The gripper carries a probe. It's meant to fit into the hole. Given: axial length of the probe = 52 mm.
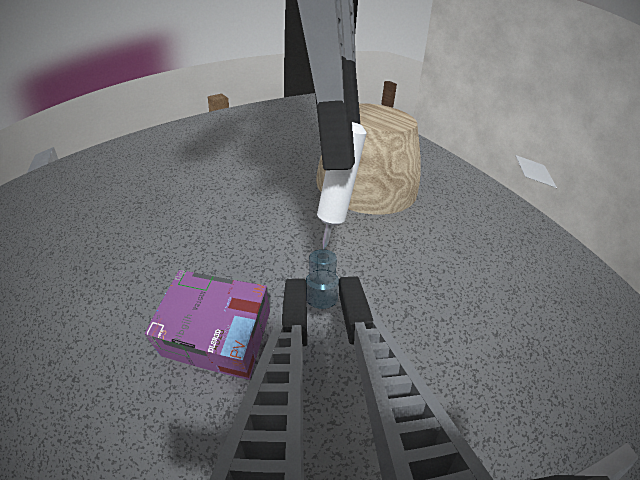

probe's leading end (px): (323, 249)
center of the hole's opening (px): (323, 255)
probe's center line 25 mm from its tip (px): (336, 194)
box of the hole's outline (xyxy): [317, 252, 328, 259]
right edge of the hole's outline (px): (328, 256)
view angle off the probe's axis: 57 deg
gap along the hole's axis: 2 mm
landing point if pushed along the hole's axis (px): (323, 254)
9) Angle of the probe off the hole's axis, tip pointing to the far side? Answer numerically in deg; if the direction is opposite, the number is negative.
+3
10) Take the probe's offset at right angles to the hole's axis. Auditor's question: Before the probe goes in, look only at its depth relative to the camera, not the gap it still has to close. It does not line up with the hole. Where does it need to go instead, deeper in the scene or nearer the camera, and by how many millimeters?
Nearer the camera, 1 mm
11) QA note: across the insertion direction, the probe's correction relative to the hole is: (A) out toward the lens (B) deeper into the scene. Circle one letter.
A
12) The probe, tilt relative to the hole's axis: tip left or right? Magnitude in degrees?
10 deg left
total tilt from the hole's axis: 10 deg
